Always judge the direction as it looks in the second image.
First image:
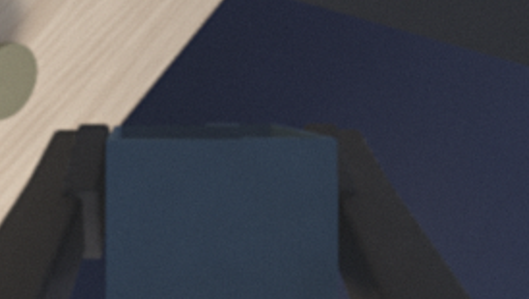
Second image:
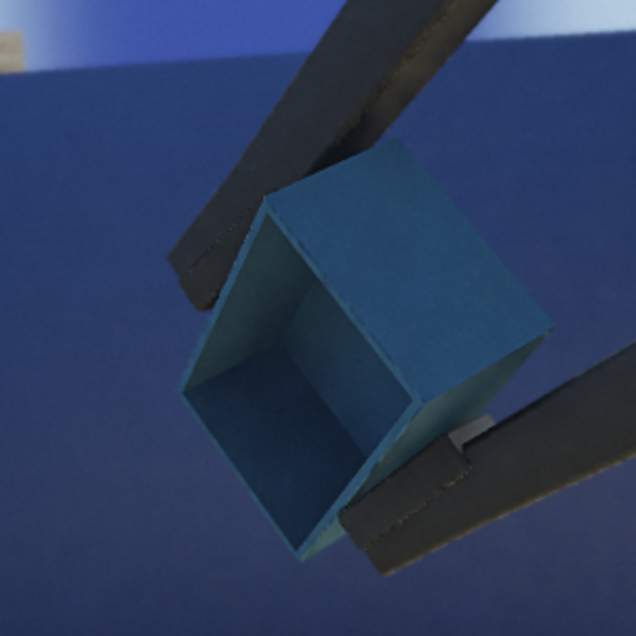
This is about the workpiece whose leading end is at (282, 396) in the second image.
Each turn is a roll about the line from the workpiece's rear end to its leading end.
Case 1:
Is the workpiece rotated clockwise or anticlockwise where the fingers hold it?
anticlockwise
